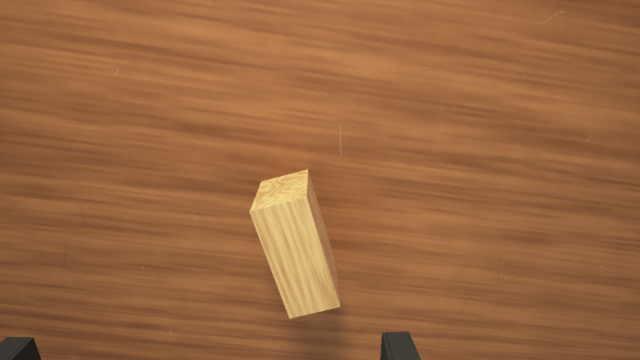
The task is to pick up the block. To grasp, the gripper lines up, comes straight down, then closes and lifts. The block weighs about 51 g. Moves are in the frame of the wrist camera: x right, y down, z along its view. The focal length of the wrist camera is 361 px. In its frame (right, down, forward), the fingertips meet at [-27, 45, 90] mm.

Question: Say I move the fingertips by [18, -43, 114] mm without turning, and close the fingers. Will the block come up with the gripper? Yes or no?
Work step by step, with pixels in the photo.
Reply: Open fingertips: [229, 182] and [377, 181]
Their height above the table: 14 mm
Way in: clear.
The fingers overlap it by 29 mm from their tips.
Width at the pads: 30 mm
Once gripped, the pads press on it head-on.
Weight: about 51 g
Center of mass: [299, 241], 32 mm horizontally from the middle of where it's gripped
The pads can hold that.
Answer: Yes
